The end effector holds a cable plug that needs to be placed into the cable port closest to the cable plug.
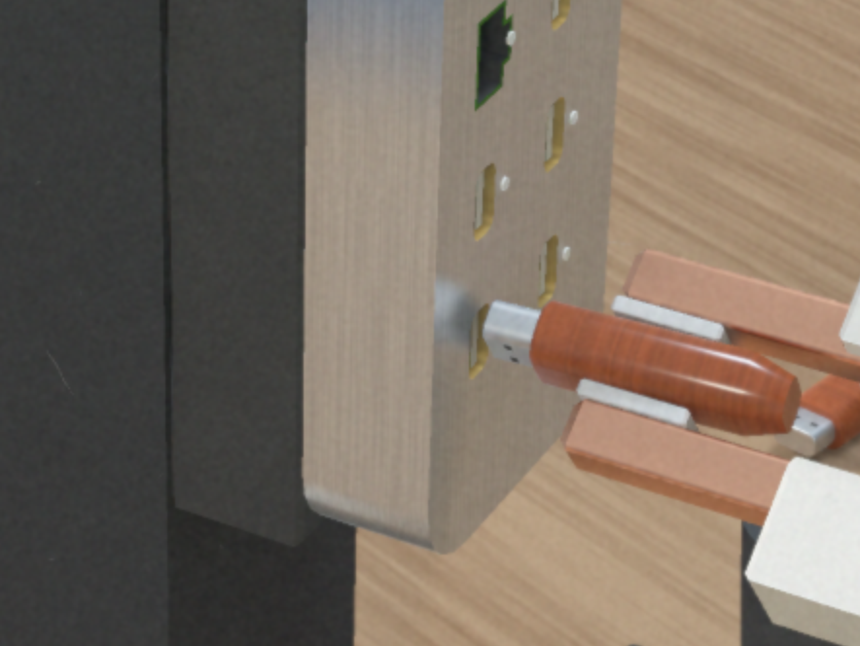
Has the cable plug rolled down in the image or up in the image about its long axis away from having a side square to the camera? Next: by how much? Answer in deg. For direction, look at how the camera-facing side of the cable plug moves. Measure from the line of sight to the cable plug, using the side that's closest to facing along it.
18° up
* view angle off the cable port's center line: 69°
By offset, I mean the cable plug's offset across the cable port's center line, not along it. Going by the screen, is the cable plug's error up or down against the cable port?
The error is up on the screen.
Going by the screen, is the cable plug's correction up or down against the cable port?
The correction is down on the screen.
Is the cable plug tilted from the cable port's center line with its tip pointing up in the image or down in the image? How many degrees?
2° down
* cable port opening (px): [479, 341]
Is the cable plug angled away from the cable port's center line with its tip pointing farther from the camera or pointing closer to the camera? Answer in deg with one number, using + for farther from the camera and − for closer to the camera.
-4
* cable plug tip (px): [494, 328]
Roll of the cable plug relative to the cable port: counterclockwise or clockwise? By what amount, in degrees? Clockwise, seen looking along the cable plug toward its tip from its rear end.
38° counterclockwise
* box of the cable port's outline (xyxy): [468, 303, 489, 378]
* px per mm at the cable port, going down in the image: 7.0
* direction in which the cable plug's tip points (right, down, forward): [-0.90, -0.22, 0.38]
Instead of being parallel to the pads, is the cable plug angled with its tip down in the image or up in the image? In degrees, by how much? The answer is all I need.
3° down
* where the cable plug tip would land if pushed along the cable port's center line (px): [480, 324]
